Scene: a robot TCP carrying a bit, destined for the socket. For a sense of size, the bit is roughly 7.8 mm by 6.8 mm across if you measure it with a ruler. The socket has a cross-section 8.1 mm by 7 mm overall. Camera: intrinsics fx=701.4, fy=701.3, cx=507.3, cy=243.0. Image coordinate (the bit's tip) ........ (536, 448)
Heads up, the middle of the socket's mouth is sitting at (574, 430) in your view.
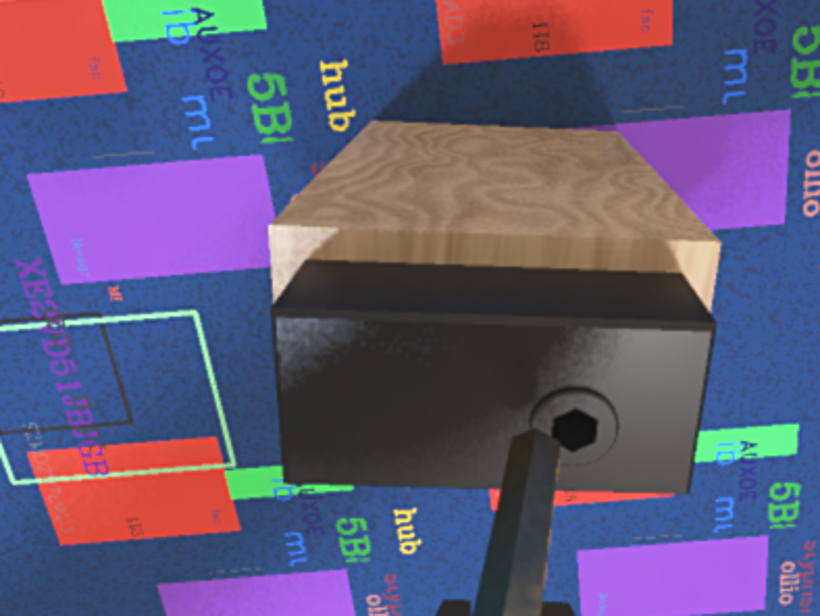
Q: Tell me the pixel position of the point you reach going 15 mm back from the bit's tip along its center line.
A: (522, 527)

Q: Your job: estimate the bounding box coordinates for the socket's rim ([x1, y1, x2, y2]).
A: [551, 409, 598, 451]

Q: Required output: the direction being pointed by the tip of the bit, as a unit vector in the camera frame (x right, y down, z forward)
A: [0.14, -0.37, 0.92]

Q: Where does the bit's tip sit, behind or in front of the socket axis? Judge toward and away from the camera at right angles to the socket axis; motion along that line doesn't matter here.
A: In front

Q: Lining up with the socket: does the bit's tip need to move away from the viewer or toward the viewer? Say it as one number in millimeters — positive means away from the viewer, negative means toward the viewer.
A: 4

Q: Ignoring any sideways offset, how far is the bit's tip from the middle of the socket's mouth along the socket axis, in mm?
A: 8 mm

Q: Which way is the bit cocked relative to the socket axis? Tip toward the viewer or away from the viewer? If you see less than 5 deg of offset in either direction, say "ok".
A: ok

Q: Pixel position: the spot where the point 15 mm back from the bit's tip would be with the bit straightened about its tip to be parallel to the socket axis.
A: (543, 524)

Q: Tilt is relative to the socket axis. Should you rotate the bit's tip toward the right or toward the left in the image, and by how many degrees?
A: Toward the left, 10°

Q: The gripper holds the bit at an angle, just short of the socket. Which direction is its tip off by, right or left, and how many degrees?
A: Right, 10 degrees

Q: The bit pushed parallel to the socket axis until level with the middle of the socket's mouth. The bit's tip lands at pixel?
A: (532, 416)

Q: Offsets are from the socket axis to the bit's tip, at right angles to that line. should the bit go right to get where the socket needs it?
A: yes

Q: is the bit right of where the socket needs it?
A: no

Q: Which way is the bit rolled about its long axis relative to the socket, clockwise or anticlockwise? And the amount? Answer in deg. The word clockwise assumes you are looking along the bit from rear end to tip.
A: Anticlockwise, 2 deg
